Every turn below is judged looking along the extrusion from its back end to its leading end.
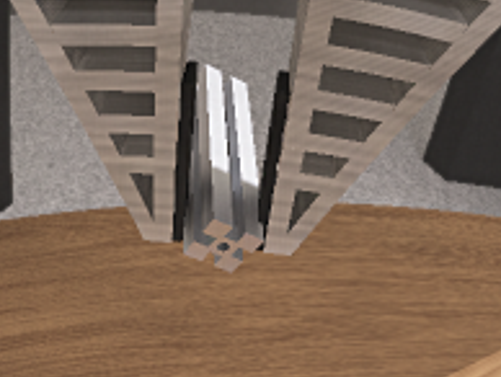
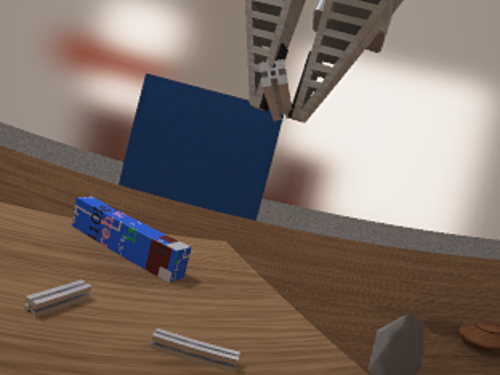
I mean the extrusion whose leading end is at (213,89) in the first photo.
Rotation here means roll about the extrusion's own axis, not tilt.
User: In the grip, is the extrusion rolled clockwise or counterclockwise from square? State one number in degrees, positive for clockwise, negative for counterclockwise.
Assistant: 28.1
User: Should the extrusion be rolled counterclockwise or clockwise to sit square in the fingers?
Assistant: Counterclockwise
